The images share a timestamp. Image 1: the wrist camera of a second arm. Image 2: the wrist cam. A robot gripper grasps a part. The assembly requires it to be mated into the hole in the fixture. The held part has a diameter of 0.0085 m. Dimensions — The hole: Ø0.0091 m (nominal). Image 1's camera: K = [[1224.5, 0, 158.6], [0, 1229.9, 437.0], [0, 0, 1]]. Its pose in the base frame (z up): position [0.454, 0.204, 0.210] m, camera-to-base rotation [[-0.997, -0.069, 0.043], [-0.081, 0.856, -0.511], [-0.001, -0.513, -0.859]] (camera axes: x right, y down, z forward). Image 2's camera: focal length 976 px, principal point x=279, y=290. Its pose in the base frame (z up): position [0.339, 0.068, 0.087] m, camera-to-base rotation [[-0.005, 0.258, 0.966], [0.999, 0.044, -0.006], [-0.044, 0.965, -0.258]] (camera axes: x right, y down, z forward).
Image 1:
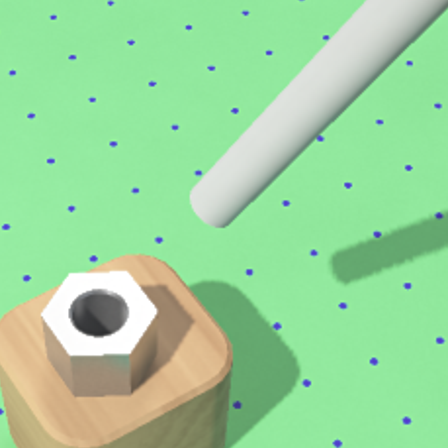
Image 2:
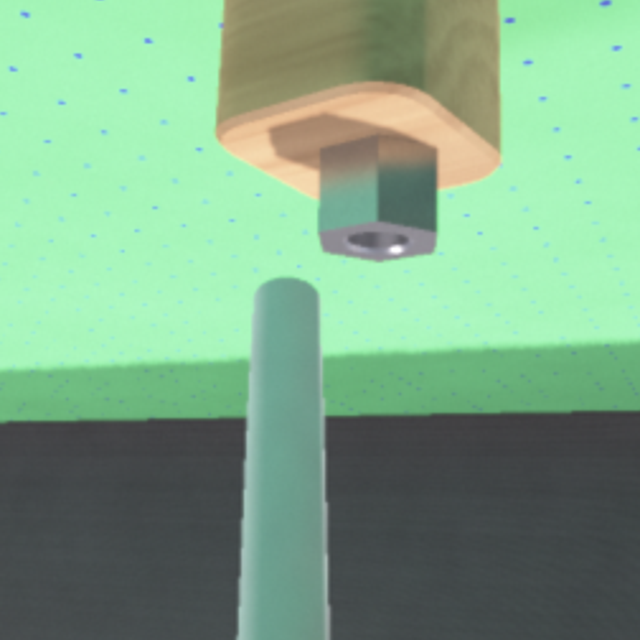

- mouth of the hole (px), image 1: x=99, y=312
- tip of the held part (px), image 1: x=212, y=205
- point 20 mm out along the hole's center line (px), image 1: x=93, y=234
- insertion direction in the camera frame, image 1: [0.00, 0.51, 0.86]
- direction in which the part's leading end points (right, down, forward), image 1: [-0.49, 0.39, 0.78]
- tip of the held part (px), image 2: x=286, y=300
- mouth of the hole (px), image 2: x=377, y=243
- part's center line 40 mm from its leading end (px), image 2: x=283, y=603
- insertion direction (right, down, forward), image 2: [0.04, -0.97, 0.26]
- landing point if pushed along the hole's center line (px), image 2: x=291, y=196
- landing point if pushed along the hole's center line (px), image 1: x=209, y=259
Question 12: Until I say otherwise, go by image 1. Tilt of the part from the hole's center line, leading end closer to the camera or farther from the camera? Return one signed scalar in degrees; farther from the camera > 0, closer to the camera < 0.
4
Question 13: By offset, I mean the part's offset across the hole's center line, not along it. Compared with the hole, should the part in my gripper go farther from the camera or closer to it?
It should go closer to the camera.
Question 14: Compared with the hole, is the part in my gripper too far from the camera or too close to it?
It's too far from the camera.
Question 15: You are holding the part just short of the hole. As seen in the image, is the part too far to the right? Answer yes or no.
Yes
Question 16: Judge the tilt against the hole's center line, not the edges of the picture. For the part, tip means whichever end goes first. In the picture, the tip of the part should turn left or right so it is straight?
right
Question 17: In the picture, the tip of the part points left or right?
left
